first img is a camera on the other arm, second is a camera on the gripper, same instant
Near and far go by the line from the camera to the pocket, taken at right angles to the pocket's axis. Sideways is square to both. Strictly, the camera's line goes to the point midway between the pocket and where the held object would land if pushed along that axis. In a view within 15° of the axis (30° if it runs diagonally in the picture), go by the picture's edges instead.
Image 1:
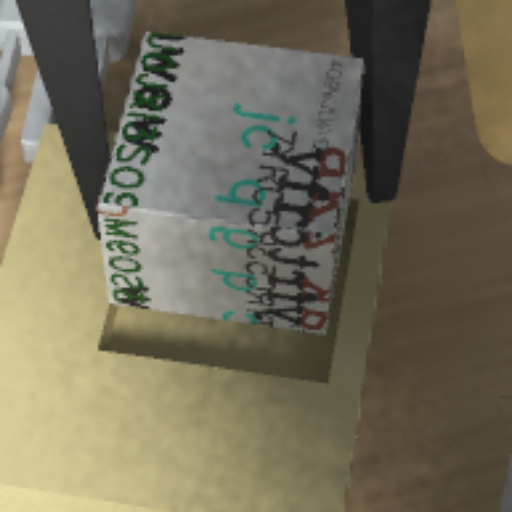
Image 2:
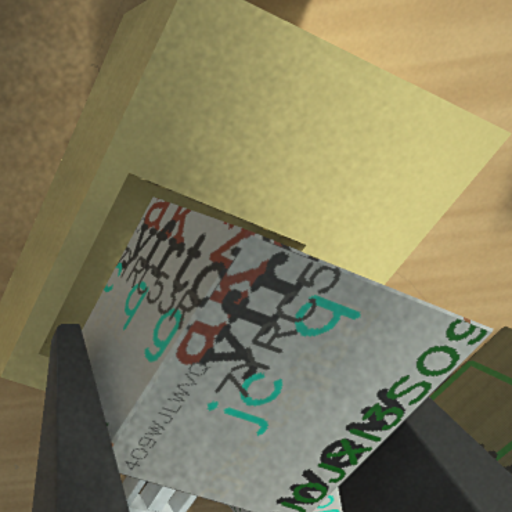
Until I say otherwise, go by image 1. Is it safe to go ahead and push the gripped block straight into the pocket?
Yes. It's lined up and straight, so slide it straight in.
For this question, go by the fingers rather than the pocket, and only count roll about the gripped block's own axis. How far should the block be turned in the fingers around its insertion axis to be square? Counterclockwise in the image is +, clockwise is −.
19°
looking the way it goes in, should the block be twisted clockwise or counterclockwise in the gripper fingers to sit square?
counterclockwise
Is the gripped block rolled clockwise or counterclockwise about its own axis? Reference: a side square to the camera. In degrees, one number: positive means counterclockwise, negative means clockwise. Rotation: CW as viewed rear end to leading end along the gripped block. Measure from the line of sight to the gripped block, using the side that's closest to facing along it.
-10
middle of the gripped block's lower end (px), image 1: (235, 233)
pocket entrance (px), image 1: (232, 272)
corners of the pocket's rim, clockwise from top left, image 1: (144, 171), (359, 199), (328, 383), (97, 350)
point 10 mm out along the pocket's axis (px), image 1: (231, 234)
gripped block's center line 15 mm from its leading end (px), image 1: (235, 171)
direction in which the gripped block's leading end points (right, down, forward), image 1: [0.02, 0.51, 0.86]
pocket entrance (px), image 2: (164, 302)
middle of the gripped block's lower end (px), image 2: (185, 325)
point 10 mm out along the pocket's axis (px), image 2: (189, 323)
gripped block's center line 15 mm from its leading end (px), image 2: (235, 367)
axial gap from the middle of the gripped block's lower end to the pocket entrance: 0.0100 m
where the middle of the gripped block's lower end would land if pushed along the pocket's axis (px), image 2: (160, 303)
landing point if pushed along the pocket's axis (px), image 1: (235, 271)
